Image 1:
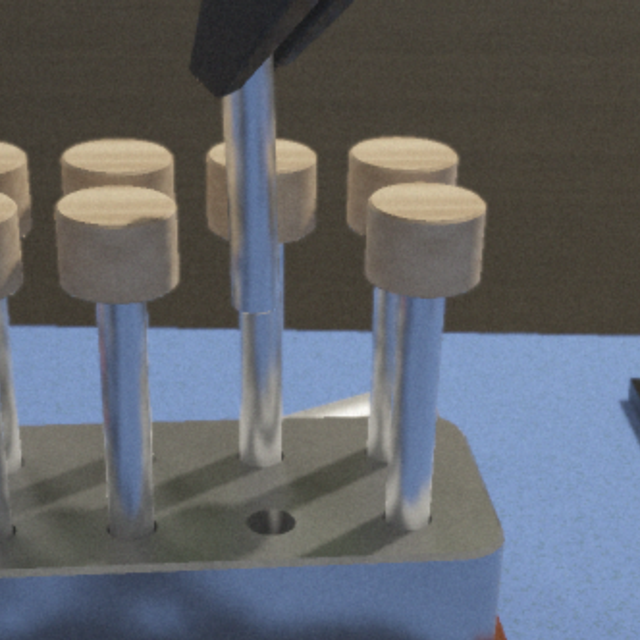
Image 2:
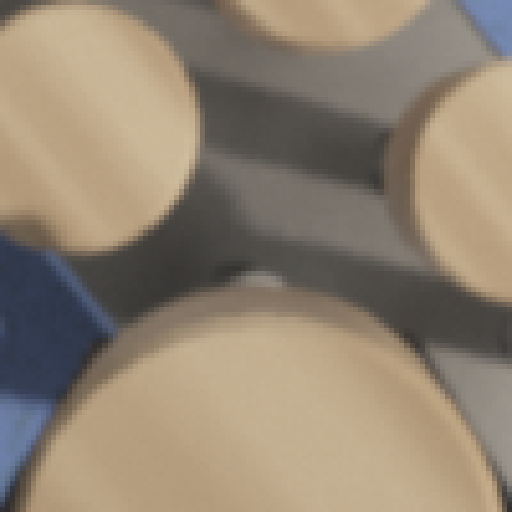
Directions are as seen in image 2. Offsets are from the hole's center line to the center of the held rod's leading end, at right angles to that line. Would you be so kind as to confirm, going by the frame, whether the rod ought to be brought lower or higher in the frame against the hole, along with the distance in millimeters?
Lower, 2.9 mm
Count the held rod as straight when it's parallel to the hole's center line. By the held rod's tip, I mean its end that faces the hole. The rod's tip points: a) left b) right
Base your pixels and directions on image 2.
b
